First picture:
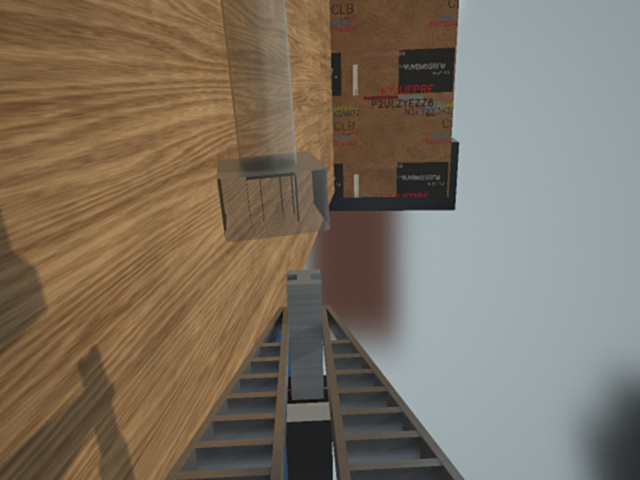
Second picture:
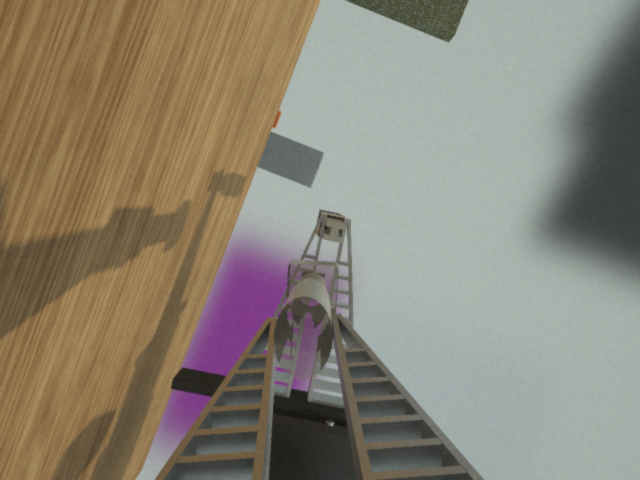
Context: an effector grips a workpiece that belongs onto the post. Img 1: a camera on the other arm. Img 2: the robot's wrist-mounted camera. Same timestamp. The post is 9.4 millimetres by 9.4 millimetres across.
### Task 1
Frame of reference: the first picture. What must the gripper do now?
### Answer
Swing the workpiece's back end 2 degrees right, pivoting on its leading end. Turn it 8 degrees clockwise, as seen from its back end. Shift the workpiece 7 mm right and 22 mm farther from the camera. Then guide it straight on.
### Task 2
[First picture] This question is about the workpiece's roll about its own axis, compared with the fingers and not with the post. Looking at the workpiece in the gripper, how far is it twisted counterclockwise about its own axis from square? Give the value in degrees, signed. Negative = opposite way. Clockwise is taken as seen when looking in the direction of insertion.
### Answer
-6
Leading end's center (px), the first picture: (273, 221)
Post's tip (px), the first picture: (303, 276)
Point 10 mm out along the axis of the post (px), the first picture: (302, 242)
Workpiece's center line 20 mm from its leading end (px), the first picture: (264, 124)
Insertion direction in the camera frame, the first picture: [0.02, 0.94, 0.34]
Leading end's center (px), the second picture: (313, 283)
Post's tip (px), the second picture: (334, 231)
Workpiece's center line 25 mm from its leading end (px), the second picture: (310, 296)
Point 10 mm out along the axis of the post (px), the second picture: (335, 233)
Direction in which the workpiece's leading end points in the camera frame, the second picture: [0.02, -0.09, 1.00]
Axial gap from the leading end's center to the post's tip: 23 mm
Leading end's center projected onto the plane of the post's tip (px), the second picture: (312, 274)
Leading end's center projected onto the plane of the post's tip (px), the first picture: (279, 318)
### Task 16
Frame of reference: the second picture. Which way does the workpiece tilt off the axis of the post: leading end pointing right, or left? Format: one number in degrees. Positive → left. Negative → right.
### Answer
-2
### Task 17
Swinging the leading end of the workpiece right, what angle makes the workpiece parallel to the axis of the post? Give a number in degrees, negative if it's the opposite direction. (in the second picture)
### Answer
-2
